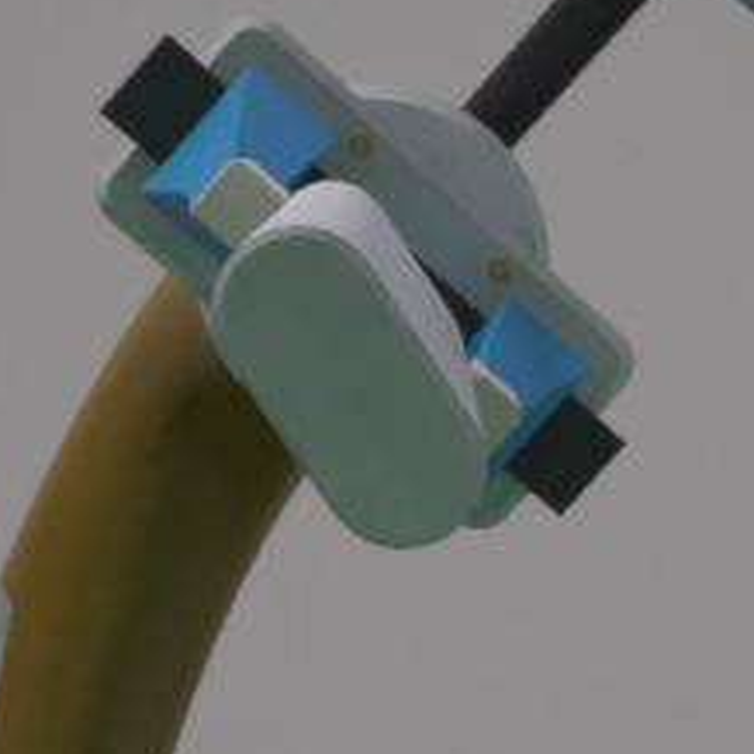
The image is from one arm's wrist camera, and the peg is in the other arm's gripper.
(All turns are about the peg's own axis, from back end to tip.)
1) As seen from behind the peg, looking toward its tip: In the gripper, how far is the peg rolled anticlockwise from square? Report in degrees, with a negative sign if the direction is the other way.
15

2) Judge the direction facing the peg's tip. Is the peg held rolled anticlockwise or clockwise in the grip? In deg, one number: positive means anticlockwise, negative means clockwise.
-15

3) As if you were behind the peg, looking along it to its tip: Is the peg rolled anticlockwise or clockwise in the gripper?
anticlockwise
